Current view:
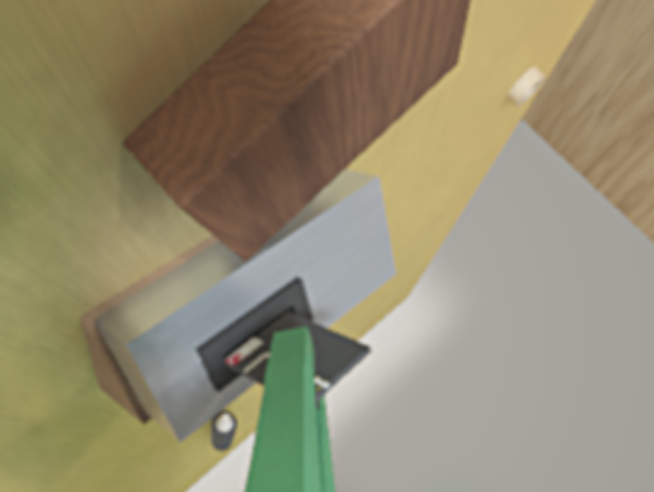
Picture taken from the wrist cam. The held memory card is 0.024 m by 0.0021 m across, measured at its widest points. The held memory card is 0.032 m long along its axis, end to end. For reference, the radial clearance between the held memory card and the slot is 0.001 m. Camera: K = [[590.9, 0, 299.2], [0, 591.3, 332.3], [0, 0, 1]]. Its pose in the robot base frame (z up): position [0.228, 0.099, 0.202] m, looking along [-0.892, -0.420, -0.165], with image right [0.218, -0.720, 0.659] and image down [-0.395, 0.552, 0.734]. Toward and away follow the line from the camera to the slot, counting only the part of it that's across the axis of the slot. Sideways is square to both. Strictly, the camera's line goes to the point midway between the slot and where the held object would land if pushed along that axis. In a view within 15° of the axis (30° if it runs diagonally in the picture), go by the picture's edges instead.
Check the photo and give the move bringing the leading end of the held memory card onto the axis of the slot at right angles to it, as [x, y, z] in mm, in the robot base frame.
[-0.2, -1.6, 0.2]

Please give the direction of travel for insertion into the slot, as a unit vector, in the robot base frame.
[-0.62, 0.00, -0.78]

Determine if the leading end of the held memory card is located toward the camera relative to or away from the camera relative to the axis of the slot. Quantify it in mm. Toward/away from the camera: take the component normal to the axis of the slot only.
Toward, 1 mm

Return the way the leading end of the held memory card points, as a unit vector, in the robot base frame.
[-0.64, 0.03, -0.77]

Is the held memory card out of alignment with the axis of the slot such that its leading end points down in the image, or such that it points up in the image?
Down

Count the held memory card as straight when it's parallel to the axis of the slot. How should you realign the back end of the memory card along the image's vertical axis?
Tilt it down
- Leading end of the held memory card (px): (258, 337)
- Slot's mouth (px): (261, 334)
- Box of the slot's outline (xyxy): [223, 304, 296, 366]
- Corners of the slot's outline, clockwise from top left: (223, 355), (293, 304), (296, 315), (228, 366)
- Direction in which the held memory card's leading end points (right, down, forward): [-0.67, -0.30, 0.68]
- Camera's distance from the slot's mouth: 16.6 cm
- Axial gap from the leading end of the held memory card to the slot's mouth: 0 mm
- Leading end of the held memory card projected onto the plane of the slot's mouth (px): (257, 337)
